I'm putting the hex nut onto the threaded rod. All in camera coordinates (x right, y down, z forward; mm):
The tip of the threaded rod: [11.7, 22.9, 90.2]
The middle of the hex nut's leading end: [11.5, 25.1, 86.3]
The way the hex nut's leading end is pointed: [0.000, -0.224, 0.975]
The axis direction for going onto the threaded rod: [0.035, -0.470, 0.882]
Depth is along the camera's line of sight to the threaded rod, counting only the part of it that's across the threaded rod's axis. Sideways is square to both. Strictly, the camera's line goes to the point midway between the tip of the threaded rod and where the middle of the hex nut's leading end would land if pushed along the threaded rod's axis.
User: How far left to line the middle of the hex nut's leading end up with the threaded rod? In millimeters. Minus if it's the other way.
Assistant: 0

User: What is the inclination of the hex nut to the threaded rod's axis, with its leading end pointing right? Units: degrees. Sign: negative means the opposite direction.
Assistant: -4

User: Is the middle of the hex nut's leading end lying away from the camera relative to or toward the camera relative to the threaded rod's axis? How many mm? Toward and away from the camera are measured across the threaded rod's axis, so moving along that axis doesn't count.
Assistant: 0 mm

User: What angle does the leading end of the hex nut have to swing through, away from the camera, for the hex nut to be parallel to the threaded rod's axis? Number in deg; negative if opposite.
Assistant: -15
